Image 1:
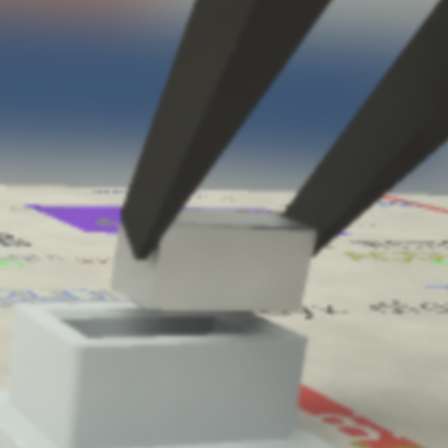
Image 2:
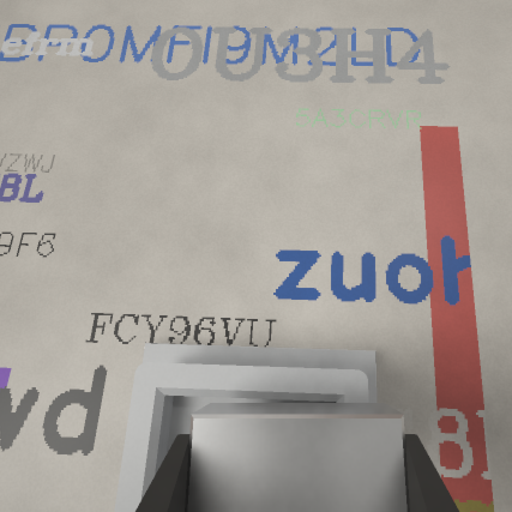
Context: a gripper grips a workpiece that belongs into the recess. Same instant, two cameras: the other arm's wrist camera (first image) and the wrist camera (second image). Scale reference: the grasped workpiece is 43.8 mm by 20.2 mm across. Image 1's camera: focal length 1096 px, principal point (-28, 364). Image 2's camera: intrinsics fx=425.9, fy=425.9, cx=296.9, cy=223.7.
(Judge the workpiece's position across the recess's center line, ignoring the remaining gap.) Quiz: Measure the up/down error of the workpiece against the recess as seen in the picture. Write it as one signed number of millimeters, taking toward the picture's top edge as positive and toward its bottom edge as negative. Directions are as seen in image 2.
+1 mm

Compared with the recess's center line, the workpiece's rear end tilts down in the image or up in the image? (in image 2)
down

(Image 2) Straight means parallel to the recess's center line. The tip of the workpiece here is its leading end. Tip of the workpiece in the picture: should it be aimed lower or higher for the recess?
lower

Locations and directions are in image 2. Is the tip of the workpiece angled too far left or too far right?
Too far left

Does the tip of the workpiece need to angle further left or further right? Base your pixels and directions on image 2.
Further right

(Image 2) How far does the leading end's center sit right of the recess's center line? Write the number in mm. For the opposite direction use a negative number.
13

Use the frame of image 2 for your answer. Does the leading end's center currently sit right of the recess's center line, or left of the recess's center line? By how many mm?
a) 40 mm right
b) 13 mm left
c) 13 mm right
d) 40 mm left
c

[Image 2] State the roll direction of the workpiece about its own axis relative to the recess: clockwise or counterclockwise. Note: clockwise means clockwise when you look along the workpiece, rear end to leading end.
counterclockwise

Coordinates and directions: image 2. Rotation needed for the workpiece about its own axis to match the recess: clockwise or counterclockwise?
clockwise
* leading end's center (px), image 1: (204, 301)
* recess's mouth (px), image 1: (157, 321)
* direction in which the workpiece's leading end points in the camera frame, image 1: [-0.11, 0.94, 0.31]
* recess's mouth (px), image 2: (245, 447)
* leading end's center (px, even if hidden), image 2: (297, 446)
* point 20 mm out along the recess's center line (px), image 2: (232, 463)
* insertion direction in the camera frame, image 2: [0.03, 0.33, 0.94]
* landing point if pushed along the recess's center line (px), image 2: (297, 443)
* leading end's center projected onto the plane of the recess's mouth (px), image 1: (202, 319)

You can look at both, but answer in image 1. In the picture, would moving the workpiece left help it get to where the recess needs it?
Yes

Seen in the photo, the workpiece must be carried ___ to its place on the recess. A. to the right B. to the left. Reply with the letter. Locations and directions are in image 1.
B
